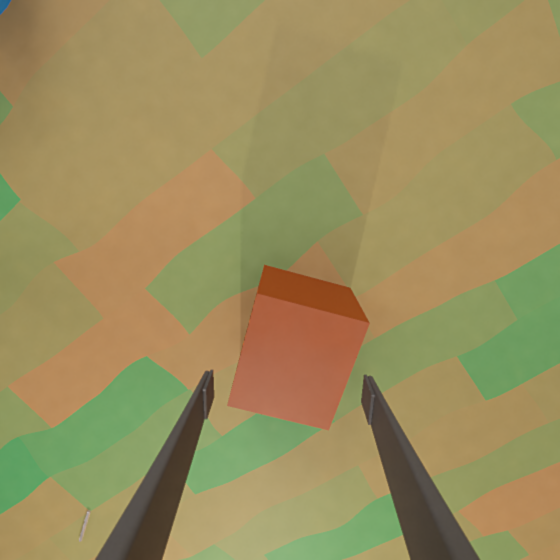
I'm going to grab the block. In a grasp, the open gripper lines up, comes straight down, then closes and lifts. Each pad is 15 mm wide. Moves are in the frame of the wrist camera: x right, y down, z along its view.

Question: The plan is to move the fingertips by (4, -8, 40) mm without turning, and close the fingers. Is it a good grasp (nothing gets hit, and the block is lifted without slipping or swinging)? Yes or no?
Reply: Yes

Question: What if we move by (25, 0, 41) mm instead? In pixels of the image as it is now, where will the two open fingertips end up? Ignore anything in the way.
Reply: (269, 362) and (388, 366)

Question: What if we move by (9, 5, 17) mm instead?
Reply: (237, 382) and (371, 386)

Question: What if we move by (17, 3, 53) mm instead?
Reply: (256, 363) and (368, 366)

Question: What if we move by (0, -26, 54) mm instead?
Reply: (230, 316) and (341, 319)

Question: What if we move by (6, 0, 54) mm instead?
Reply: (239, 358) and (351, 361)

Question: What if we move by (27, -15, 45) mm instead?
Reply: (273, 336) and (389, 339)

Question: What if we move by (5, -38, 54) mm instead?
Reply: (238, 298) and (350, 301)
